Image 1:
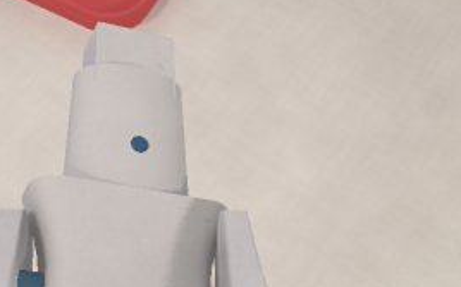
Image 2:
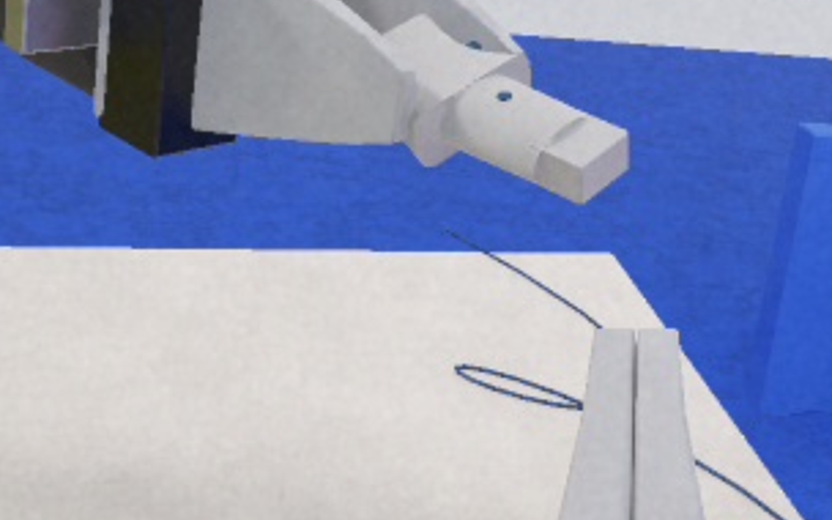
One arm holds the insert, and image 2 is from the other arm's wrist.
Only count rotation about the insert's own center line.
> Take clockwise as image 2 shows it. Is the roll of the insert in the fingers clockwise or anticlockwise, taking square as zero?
Anticlockwise
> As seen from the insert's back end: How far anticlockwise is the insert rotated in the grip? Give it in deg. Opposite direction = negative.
-19
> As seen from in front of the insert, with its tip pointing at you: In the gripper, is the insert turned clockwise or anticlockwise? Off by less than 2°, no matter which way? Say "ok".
Anticlockwise
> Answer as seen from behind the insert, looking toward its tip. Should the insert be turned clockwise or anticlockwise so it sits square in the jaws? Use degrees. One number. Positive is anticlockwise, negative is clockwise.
19
